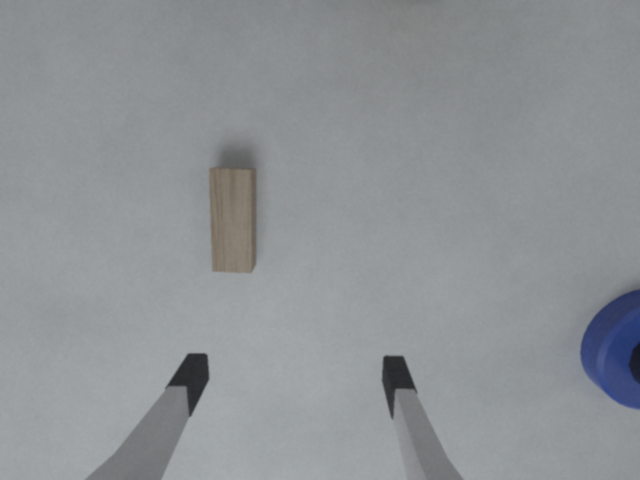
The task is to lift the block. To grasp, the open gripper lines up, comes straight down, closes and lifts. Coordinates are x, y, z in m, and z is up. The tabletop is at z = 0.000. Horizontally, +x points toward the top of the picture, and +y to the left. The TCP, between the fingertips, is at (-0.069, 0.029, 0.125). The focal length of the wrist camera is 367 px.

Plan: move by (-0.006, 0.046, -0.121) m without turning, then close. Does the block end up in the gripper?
No.
